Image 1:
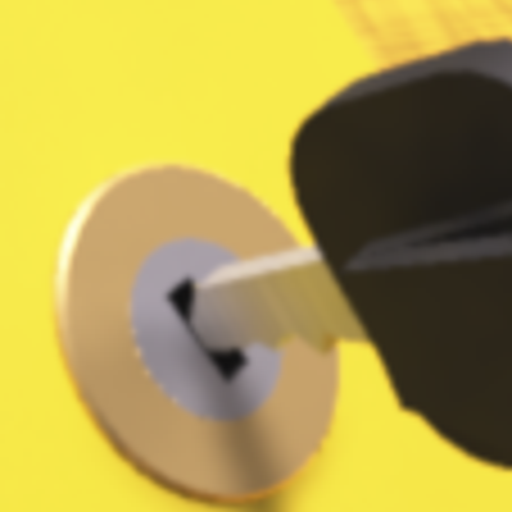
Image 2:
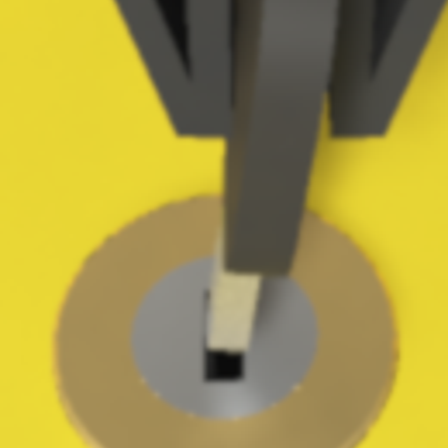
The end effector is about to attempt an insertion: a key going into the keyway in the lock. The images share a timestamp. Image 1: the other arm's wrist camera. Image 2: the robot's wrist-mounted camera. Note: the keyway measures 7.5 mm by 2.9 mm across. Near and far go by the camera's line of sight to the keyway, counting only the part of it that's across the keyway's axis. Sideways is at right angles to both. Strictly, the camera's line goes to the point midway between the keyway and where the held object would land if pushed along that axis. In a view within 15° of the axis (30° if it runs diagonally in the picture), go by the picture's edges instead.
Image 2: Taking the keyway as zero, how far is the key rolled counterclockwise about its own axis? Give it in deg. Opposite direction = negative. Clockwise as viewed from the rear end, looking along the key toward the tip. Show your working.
Across its tip, its midline runs from (206, 331) to (243, 333)
Matched to the keyway, that would run from (206, 331) to (243, 333)
So it's rolled about 0°
So: 0
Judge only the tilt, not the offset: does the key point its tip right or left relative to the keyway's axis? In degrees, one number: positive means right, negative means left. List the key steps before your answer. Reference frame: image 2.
Tip at (224, 332)
30 mm back along its center line: (272, 24)
If it were straight, that would be at (198, 72)
The difference has a component of 78.9 px right
At about 17.37 px/mm, that's 78.9 / 17.37 = 4.5 mm
Its rear end leans asin(4.5 / 30) = 9° that way, so its tip points left
So: -9
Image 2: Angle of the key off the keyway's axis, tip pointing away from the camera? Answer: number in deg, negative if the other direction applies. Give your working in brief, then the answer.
If it were straight, the key would be seen about 30° from end-on
It's seen about 37° from end-on
Its rear end leans 37 - 30 = 7° farther from the camera, so its tip points closer to the camera
So: -7
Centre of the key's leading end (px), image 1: (210, 326)
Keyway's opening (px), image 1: (207, 329)
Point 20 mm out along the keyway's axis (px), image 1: (387, 237)
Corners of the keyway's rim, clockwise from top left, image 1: (164, 296), (188, 275), (249, 362), (226, 384)
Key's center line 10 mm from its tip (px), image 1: (294, 309)
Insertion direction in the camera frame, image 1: [-0.61, 0.16, 0.78]
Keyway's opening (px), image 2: (224, 334)
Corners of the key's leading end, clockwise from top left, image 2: (206, 319), (243, 321), (243, 346), (206, 343)
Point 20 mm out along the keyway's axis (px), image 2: (208, 174)
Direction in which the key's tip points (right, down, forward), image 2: [-0.12, 0.67, 0.74]
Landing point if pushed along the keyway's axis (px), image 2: (225, 335)
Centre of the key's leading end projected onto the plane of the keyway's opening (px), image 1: (206, 328)
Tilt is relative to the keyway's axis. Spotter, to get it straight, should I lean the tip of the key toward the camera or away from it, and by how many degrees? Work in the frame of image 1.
Toward the camera, 6°
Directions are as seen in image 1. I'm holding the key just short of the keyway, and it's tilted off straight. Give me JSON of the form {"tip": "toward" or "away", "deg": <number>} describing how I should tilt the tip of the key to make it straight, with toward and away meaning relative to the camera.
{"tip": "toward", "deg": 6}
